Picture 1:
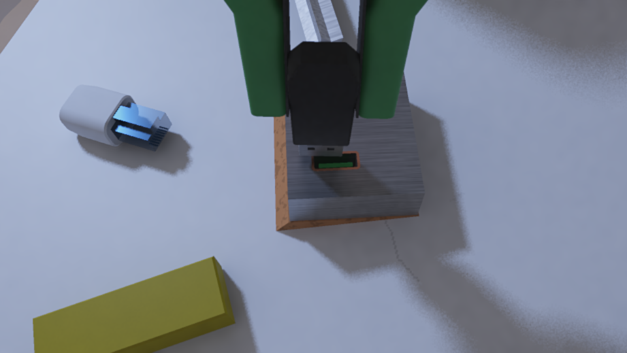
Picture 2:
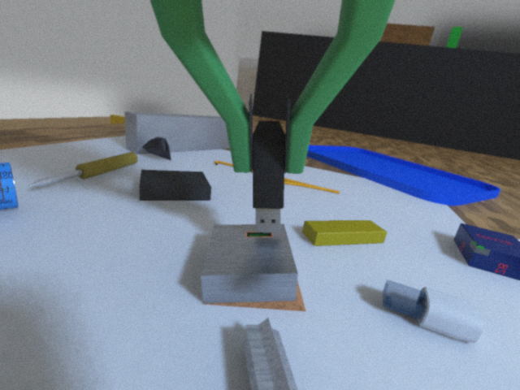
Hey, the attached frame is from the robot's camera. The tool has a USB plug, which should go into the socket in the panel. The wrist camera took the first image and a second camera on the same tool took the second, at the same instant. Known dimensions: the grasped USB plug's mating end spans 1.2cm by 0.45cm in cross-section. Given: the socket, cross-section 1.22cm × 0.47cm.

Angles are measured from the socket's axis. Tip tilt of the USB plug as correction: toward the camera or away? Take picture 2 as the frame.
As correction, the tip should be tilted 12° away from the camera.

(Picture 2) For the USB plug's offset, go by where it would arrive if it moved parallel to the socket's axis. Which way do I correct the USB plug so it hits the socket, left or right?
left

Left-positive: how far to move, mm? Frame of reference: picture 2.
4.2 mm

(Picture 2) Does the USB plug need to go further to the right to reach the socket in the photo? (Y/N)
N

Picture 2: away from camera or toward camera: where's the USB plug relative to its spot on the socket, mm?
toward camera, 2.2 mm
